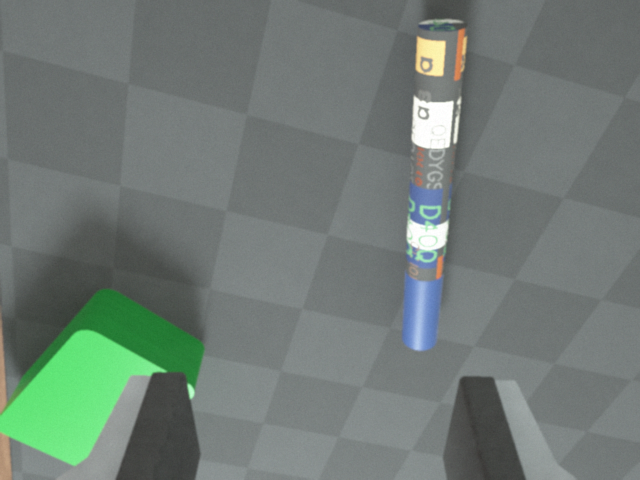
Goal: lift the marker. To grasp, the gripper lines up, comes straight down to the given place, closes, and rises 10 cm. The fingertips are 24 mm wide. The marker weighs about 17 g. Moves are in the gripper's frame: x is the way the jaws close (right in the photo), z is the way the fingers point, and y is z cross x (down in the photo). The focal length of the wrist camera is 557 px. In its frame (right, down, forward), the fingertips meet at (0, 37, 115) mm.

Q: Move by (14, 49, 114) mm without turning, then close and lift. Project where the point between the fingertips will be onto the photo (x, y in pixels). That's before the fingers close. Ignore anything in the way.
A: (357, 269)

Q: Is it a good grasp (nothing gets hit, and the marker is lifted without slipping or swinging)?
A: No

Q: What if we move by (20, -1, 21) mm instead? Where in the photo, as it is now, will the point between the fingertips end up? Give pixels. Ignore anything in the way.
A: (408, 342)

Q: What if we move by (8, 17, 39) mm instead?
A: (351, 342)

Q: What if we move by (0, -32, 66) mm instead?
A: (325, 141)

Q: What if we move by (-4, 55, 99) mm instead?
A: (314, 302)
